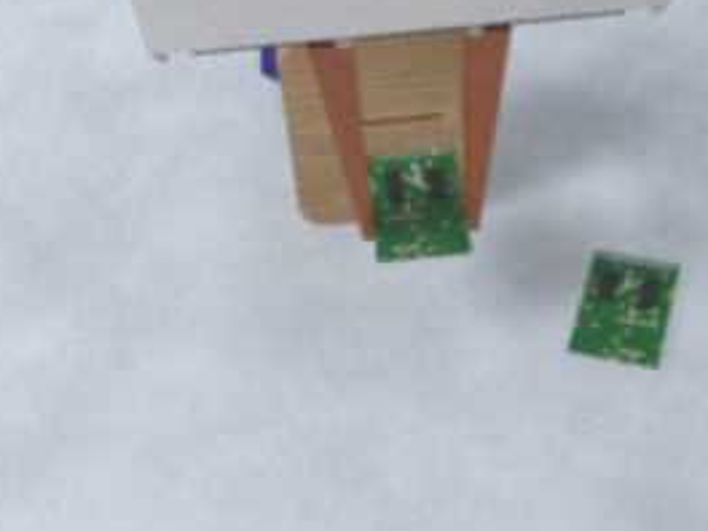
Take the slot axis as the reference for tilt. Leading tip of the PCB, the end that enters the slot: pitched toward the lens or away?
Toward the lens
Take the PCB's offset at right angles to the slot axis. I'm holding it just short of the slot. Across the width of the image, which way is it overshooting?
To the right.
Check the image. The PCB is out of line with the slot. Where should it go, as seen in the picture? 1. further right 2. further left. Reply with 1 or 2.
2
